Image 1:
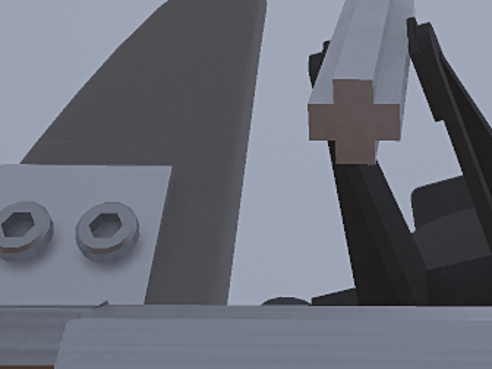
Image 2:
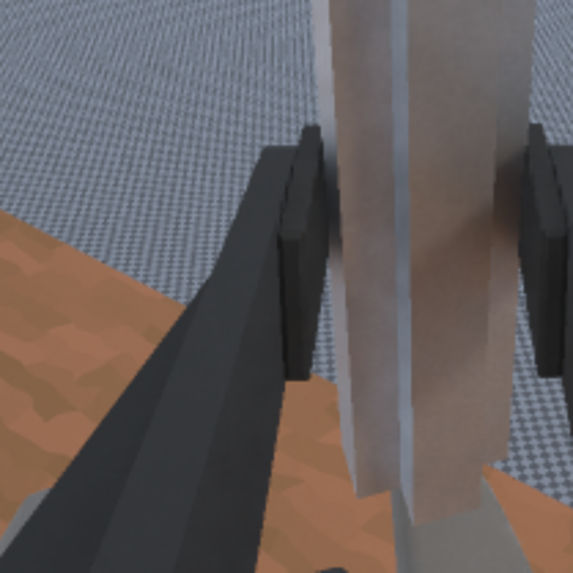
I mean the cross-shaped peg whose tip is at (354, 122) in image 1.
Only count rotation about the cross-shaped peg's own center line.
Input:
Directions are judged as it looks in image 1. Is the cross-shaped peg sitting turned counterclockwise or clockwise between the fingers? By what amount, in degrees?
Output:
Clockwise, 16°
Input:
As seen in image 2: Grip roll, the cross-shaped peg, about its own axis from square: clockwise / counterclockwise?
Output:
Counterclockwise
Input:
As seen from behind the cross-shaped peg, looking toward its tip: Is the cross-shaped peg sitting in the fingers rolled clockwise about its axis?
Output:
No
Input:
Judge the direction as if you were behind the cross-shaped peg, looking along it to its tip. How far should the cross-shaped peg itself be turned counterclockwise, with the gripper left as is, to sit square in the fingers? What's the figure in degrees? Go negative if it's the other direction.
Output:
-16
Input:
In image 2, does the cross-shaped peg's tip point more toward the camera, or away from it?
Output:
Away
